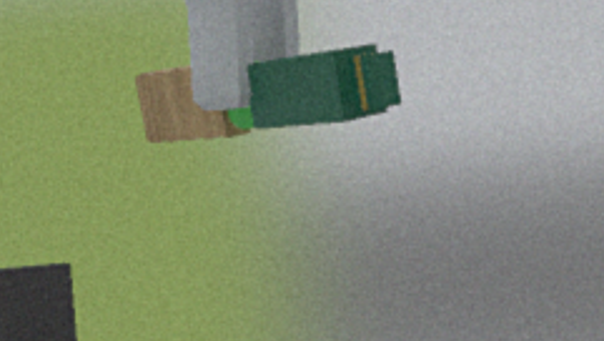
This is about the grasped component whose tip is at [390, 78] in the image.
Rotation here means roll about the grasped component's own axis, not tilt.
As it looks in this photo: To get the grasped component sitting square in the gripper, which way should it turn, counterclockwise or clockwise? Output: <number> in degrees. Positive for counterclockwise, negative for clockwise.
-9

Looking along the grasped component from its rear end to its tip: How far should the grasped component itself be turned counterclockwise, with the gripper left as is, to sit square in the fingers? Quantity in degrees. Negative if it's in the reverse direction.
9

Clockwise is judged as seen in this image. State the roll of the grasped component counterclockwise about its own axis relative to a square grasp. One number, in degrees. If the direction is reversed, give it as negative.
9

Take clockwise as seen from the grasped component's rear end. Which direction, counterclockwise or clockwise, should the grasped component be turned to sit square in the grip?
counterclockwise

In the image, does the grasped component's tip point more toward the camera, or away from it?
toward
